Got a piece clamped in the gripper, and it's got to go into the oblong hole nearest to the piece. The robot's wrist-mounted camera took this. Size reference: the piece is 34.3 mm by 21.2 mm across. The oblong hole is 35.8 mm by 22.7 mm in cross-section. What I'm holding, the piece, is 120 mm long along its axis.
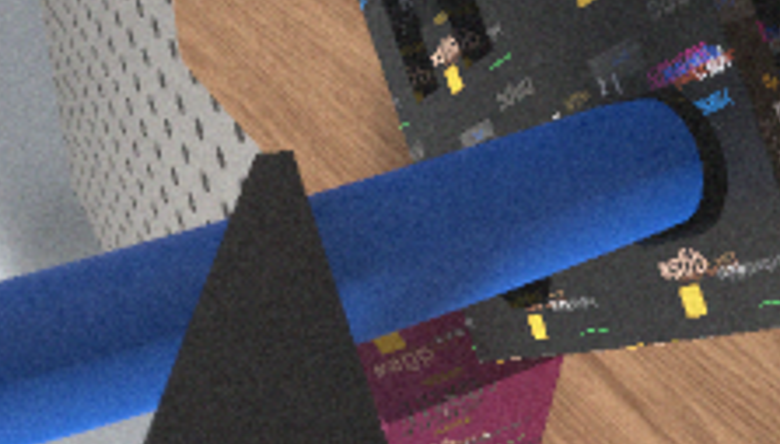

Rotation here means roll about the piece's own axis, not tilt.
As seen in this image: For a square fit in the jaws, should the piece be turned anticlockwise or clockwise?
Clockwise
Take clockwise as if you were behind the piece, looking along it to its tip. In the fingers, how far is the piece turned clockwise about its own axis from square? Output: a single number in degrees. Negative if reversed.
-20
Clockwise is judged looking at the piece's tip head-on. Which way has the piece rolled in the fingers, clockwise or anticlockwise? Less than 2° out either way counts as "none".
Clockwise
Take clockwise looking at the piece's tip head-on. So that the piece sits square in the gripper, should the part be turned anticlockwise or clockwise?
Anticlockwise
